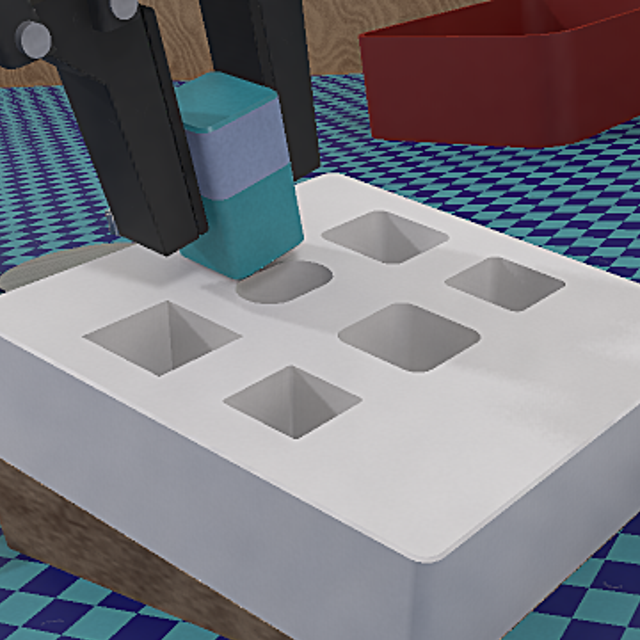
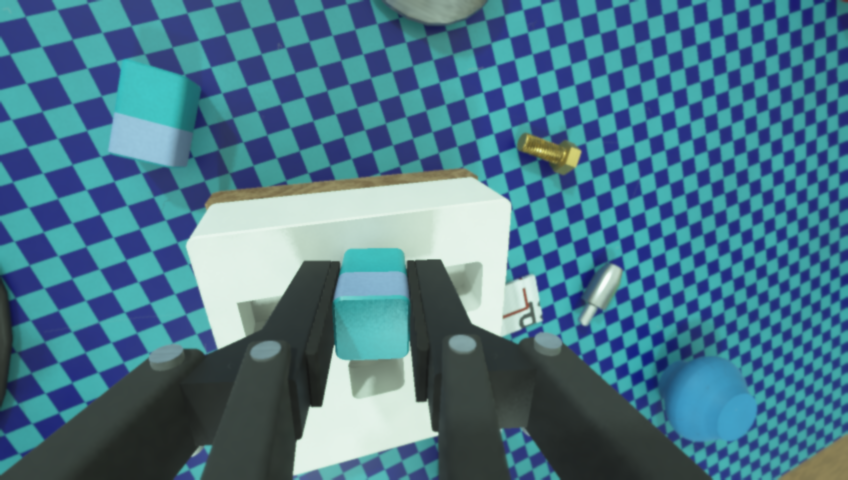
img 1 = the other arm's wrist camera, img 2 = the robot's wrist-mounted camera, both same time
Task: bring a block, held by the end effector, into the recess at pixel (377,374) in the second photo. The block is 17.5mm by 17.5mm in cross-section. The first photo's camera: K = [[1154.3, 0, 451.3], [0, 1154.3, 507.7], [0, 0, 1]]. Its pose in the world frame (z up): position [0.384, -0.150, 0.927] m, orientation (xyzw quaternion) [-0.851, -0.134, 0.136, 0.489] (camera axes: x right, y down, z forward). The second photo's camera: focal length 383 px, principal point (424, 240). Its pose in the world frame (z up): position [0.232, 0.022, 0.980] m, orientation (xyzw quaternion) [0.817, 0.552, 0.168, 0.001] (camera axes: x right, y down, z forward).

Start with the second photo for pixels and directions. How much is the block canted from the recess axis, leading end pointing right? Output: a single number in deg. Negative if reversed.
+10
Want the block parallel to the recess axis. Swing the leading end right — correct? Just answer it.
no
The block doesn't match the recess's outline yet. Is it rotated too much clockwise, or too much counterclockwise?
It's rotated too much clockwise.
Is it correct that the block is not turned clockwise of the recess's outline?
No
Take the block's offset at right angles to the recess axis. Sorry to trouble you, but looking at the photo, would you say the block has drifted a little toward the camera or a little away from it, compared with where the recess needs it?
toward
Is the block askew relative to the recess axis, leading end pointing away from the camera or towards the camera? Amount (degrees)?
away, 4°
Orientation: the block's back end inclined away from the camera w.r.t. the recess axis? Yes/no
no
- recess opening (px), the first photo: (409, 335)
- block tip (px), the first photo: (242, 247)
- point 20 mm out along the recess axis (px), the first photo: (417, 222)
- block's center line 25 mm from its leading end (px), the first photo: (212, 116)
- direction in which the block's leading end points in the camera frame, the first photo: [0.07, 0.72, 0.69]
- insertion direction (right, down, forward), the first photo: [-0.08, 0.80, 0.60]
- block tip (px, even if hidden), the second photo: (374, 274)
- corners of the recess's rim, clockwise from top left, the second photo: (347, 358), (402, 346), (405, 388), (352, 400)
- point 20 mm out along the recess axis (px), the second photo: (389, 421)
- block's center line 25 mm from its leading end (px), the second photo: (372, 322)
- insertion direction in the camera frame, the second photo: [-0.29, -0.40, 0.87]
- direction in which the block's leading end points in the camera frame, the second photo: [-0.10, -0.37, 0.92]
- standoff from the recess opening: 1.9 mm
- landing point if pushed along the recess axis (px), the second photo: (373, 271)
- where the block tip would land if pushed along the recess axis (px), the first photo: (243, 257)
